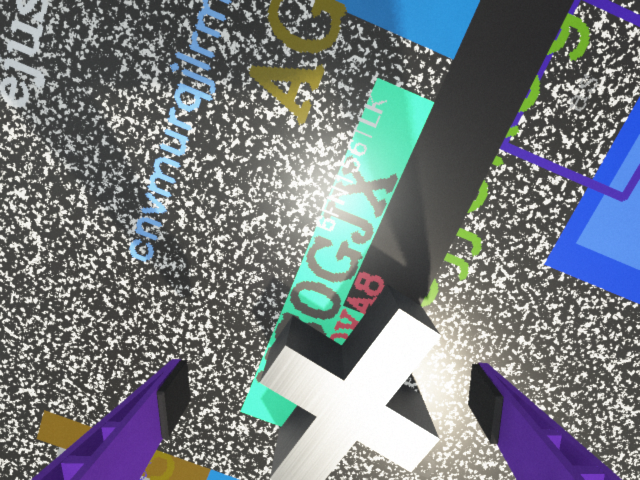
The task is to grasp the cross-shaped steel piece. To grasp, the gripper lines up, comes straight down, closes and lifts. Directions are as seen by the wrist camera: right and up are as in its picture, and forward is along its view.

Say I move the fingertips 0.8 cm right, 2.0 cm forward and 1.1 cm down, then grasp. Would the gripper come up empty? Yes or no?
No

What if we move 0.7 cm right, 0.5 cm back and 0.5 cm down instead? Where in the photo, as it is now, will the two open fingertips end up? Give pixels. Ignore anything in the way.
[210, 403] and [504, 408]
